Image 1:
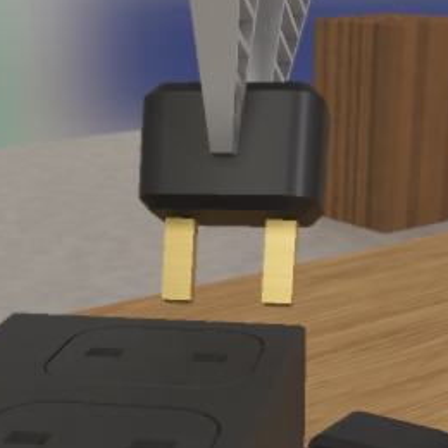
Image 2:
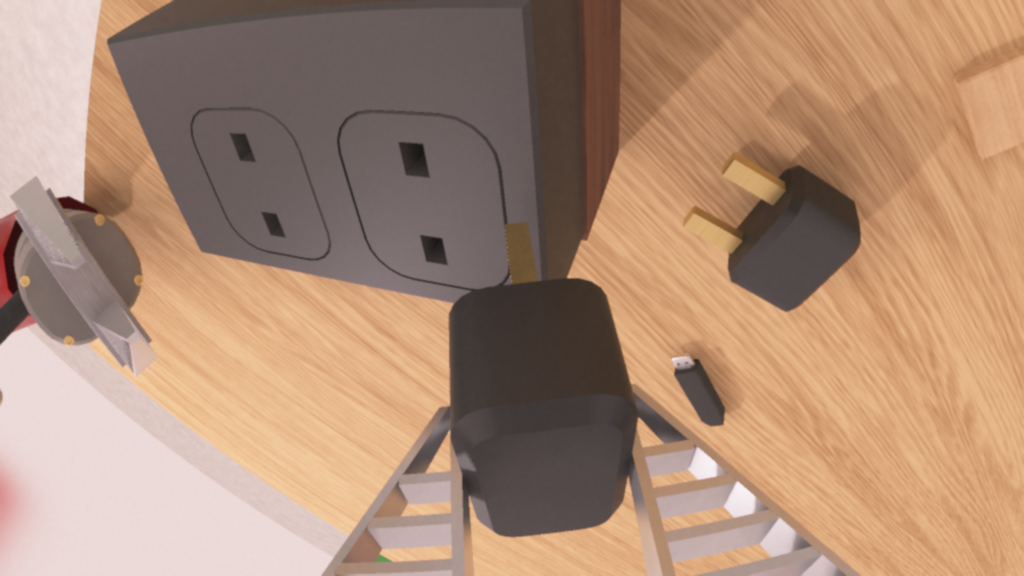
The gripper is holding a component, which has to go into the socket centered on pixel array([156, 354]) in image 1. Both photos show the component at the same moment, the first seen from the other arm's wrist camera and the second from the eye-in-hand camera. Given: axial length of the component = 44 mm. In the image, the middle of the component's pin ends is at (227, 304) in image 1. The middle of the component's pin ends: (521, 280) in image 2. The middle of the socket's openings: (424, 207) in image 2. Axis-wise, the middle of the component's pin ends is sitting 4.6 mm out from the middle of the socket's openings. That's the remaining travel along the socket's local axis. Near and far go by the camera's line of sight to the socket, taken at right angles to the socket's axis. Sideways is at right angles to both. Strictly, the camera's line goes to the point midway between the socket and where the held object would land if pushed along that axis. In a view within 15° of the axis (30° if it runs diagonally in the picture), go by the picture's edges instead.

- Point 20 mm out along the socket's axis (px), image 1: (150, 256)
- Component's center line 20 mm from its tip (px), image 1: (232, 209)
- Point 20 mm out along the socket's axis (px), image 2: (376, 276)
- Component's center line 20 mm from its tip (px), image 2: (533, 363)
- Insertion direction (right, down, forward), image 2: [0.32, -0.68, 0.66]
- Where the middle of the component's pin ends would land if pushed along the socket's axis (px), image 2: (528, 264)
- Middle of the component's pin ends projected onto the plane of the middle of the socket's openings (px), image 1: (227, 325)

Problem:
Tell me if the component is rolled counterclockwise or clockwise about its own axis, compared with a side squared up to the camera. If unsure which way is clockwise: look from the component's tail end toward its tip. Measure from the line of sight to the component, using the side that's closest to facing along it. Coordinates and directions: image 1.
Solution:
Clockwise

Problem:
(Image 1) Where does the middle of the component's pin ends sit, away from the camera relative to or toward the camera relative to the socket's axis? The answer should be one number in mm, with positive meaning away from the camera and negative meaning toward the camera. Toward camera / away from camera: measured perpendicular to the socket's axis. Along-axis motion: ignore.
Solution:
17.3

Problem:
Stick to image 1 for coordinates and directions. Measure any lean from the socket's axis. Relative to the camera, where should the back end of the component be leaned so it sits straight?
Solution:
Toward the camera

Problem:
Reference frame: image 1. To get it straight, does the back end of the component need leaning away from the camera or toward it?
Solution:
Toward the camera

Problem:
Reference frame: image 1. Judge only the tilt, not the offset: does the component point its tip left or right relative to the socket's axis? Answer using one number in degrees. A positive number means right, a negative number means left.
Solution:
-5

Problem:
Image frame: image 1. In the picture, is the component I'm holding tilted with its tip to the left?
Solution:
Yes
